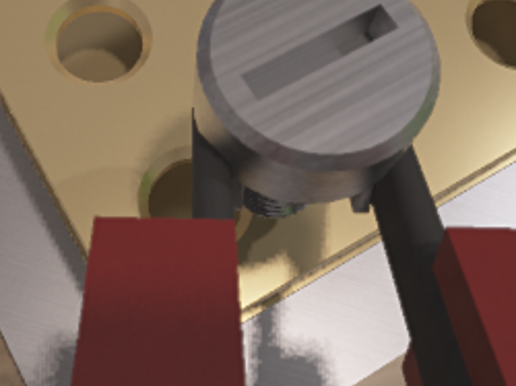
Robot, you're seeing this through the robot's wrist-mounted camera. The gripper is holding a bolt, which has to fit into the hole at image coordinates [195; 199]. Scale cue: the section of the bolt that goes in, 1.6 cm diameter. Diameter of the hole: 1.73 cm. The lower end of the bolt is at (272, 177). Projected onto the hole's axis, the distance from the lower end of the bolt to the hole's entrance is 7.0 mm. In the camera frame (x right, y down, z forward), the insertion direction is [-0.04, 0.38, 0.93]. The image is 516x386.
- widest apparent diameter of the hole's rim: 96 px
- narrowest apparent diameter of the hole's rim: 91 px
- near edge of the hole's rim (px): (180, 243)
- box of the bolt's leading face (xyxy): [231, 139, 314, 216]
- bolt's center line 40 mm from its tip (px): (314, 68)
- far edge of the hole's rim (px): (210, 157)
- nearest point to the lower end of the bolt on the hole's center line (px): (198, 187)
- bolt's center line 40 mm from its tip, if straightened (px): (318, 75)
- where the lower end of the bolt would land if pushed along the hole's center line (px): (267, 189)
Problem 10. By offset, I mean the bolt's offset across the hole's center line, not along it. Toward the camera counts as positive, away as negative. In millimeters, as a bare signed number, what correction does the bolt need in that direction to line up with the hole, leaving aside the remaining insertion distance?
6.0
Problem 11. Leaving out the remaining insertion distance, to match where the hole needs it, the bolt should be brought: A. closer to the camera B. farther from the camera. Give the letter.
A
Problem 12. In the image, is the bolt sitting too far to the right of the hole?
Yes
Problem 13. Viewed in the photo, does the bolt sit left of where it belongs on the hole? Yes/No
No
